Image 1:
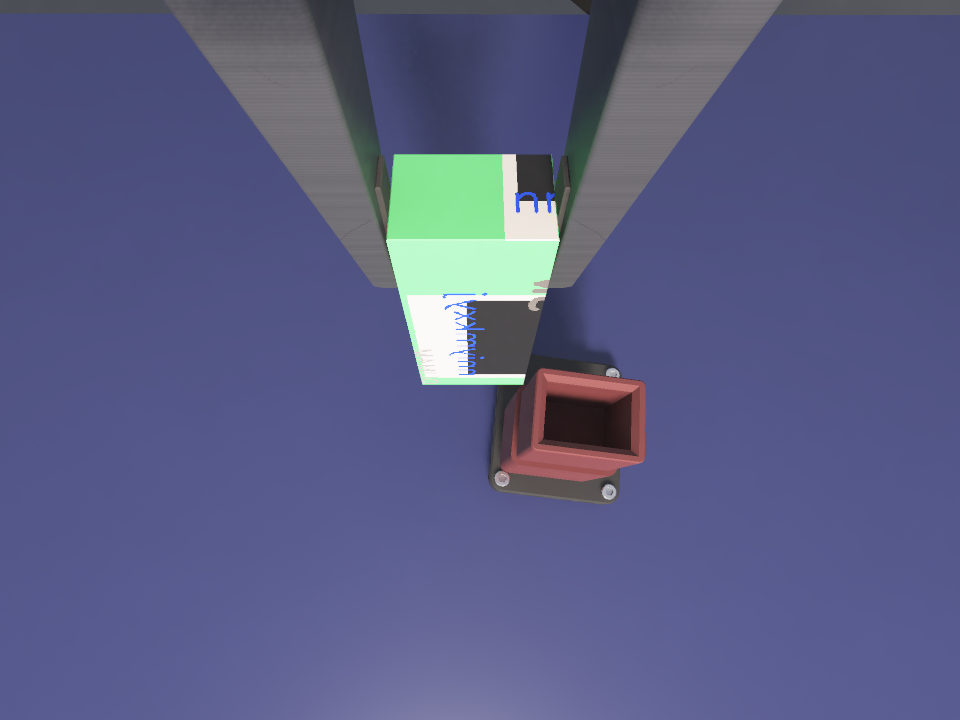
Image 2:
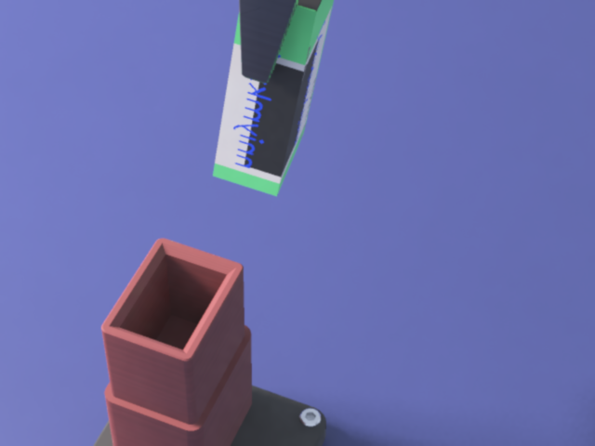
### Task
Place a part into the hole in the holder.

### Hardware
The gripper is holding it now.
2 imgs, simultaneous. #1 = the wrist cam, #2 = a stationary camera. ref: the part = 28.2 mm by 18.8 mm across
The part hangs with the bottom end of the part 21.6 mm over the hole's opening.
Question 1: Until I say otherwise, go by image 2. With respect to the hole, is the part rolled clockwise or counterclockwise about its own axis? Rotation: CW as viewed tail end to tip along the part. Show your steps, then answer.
Across its tip, its midline runs from (228, 144) to (290, 164)
Matched to the hole, that would run from (229, 142) to (289, 166)
So it's rolled about 6° counterclockwise
=> counterclockwise

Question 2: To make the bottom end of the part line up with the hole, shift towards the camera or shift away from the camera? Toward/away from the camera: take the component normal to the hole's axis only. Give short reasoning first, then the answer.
Image 2: tip at (259, 154), hole at (173, 296)
Image 1: tip at (472, 354), hole at (590, 414)
Let g be the gap along the axis, d the offset away from image 2's camera, and s the offset to the right in image 2
s ≈ 25.8 mm
In image 2 it looks 38.2 mm out along the axis: 0.62 g + 0.78 d - 0.05 s = 38.2
In image 1 it looks -18.2 mm out along the axis: 0.34 g - 0.92 d + 0.19 s = -18.2
Solving: g = 21.9 mm, d = 33.2 mm
=> towards
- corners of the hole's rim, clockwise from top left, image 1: (548, 379), (634, 390), (633, 449), (544, 438)
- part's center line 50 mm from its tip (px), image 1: (472, 248)
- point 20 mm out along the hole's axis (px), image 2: (170, 250)
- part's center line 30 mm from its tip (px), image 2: (274, 74)
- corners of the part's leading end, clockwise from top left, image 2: (242, 114), (303, 133), (276, 196), (212, 176)
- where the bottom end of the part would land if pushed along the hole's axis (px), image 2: (259, 205)
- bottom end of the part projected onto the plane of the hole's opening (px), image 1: (468, 373)

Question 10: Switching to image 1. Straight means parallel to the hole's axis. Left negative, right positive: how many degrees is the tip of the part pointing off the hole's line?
4°

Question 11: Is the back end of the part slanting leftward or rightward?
It slants leftward.
